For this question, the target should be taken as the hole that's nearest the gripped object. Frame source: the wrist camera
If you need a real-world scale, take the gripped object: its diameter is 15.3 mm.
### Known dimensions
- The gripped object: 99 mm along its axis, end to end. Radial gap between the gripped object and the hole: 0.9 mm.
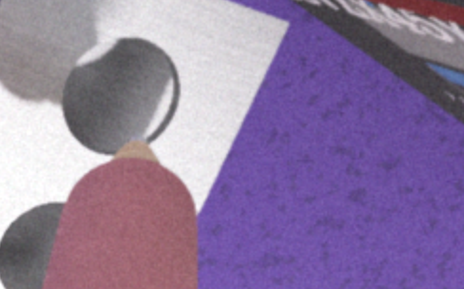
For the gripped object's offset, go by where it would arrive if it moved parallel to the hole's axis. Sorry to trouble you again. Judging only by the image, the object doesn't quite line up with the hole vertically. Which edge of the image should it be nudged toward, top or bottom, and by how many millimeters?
Top, 5 mm
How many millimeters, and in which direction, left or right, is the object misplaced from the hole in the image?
2 mm, right
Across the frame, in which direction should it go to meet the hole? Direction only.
left
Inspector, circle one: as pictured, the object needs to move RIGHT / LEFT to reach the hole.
Left
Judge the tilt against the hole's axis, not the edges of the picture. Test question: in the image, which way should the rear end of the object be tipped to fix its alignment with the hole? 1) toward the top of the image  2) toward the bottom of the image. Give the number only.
1
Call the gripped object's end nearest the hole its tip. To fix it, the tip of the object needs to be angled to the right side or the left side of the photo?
It needs to be angled to the left side.
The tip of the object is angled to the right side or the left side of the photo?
It is angled to the right side.
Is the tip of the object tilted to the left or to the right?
The tip is tilted to the right.
